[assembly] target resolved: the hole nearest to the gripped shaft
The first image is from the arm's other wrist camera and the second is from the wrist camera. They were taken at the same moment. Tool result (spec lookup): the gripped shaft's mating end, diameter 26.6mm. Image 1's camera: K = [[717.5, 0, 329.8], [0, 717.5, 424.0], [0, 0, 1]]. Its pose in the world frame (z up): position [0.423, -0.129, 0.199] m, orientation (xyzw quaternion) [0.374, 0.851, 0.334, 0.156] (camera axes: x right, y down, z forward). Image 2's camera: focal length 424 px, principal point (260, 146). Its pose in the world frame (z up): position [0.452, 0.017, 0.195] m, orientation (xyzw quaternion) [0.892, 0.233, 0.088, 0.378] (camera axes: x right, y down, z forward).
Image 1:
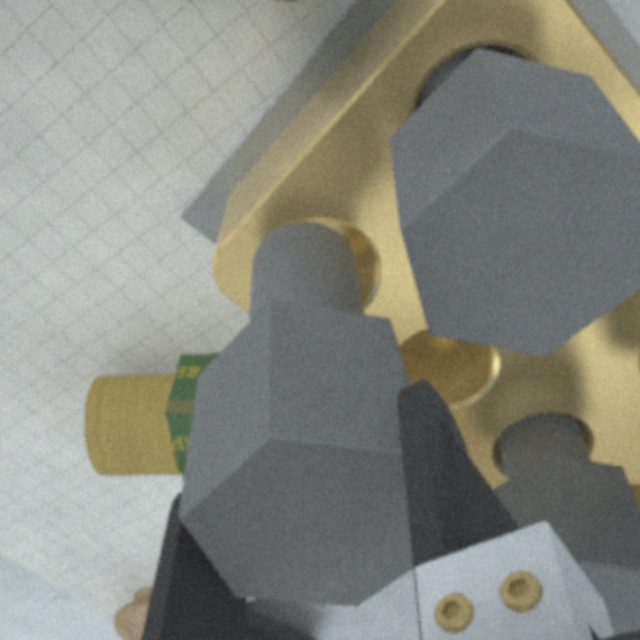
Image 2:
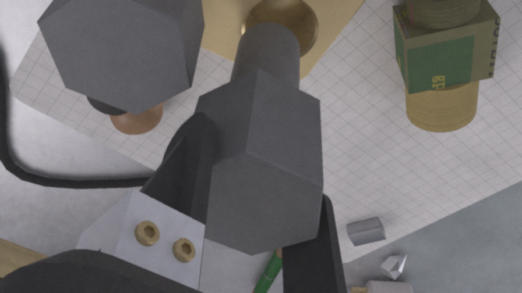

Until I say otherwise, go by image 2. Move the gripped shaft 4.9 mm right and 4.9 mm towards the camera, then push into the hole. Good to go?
No. Swing the gripped shaft's rear end 3 deg right and 3 deg away from the camera, pivoting on its tip. Then make that move, and slide it straight in.
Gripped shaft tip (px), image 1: (304, 270)
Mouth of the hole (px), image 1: (320, 273)
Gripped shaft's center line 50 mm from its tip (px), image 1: (311, 392)
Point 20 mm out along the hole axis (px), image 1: (318, 316)
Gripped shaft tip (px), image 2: (268, 51)
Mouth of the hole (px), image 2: (280, 31)
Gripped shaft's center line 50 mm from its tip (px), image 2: (259, 125)
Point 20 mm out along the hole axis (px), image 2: (280, 57)
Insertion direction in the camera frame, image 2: [0.02, -0.72, 0.70]
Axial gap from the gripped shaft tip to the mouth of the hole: 8.0 mm
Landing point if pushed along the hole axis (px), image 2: (268, 41)
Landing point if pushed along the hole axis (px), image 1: (305, 254)

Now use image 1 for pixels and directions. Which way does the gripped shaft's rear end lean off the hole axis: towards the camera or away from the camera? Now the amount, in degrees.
Towards, 3 deg

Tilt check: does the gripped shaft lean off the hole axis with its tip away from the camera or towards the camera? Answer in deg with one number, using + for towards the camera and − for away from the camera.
-3
